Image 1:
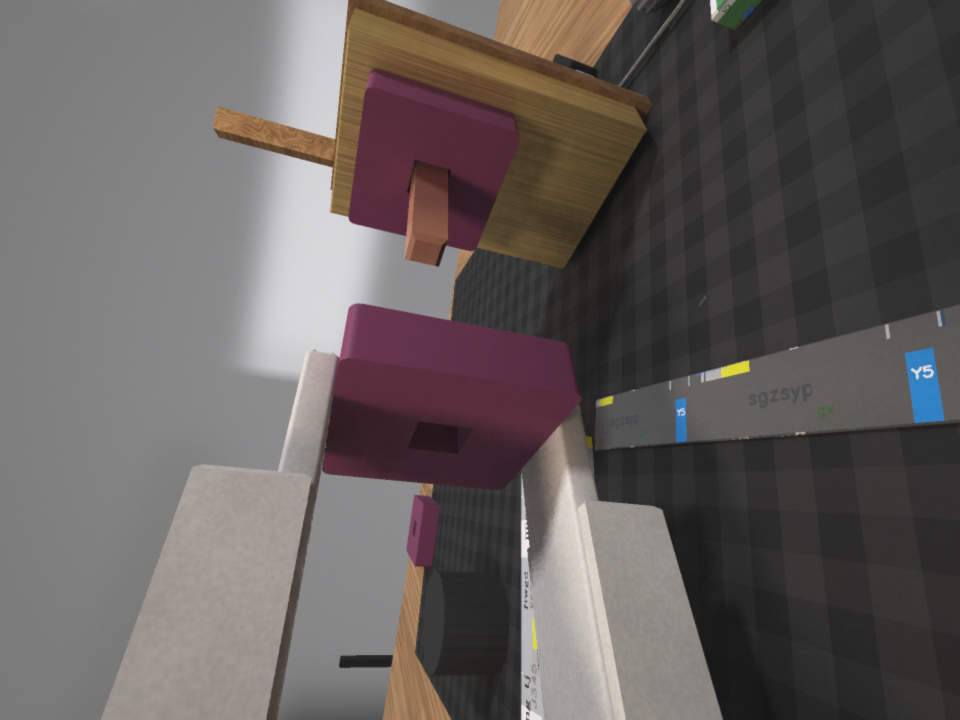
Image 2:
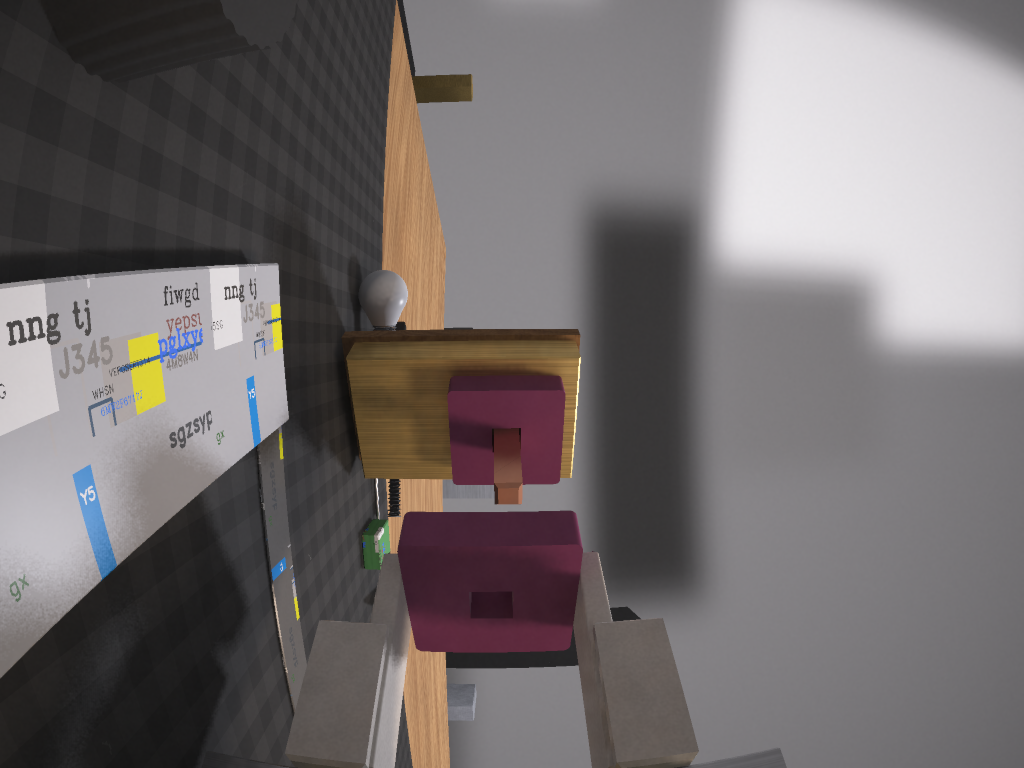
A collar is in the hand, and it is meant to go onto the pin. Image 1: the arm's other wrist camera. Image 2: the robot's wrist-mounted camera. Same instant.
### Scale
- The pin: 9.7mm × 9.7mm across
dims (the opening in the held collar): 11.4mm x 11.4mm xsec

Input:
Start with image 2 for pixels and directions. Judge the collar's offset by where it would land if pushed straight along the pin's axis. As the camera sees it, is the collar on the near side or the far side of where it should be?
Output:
the near side

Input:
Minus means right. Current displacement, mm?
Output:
6 mm

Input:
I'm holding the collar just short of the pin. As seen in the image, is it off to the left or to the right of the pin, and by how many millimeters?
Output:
To the left, 6 mm

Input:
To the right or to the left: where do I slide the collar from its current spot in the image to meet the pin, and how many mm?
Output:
To the right, 6 mm
